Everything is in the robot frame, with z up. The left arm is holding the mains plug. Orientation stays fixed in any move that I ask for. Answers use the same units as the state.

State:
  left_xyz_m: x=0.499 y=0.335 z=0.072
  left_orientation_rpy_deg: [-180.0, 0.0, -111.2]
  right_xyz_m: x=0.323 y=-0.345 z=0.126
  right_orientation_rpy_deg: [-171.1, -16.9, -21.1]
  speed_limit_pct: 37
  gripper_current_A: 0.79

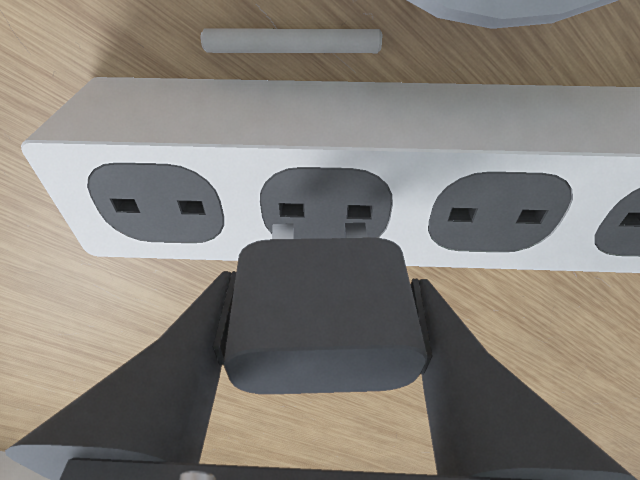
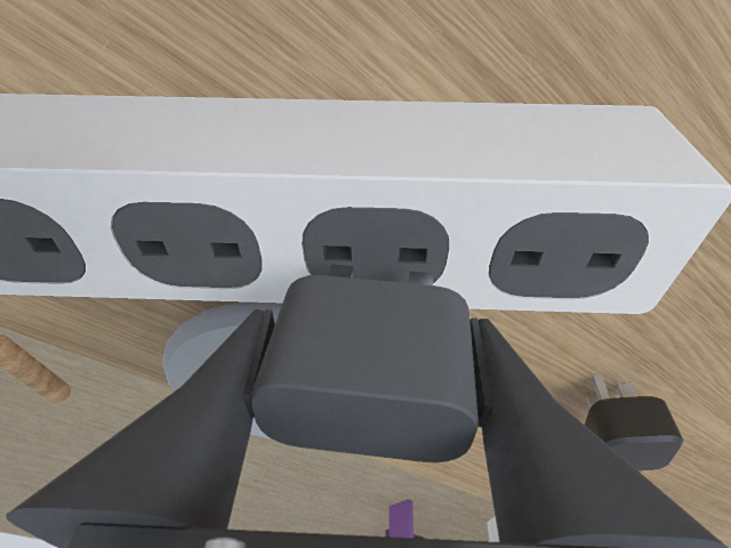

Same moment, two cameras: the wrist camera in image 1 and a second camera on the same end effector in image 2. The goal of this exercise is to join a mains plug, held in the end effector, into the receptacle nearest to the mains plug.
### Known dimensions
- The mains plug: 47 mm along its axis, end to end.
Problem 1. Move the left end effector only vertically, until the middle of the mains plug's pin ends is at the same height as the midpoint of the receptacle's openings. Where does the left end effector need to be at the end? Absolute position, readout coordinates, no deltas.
x=0.499 y=0.335 z=0.065
